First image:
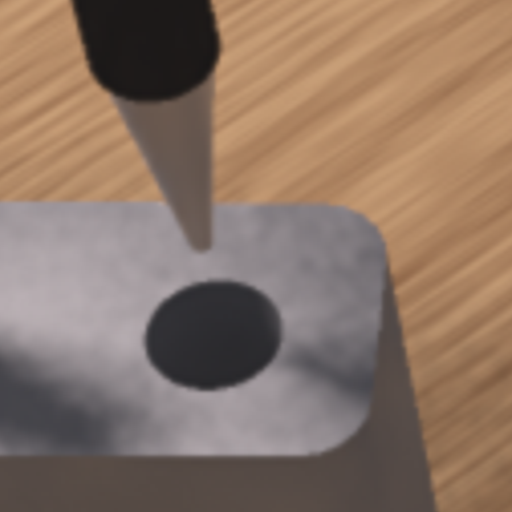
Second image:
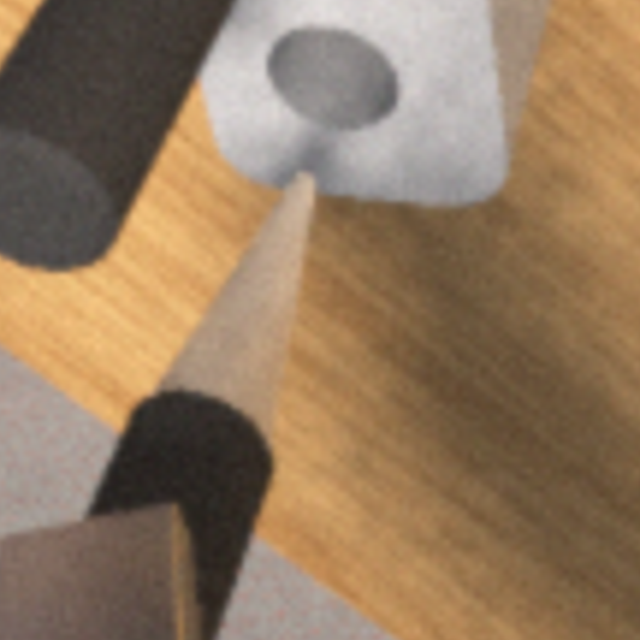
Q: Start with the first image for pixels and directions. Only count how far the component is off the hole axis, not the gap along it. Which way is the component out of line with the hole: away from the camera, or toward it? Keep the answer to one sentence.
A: It is out of line away from the camera.
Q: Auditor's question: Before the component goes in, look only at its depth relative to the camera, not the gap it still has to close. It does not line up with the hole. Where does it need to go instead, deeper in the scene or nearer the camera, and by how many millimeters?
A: Nearer the camera, 0.8 mm
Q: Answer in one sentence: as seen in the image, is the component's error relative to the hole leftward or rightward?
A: Its error is rightward.
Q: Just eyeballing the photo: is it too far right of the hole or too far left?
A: It's too far right.
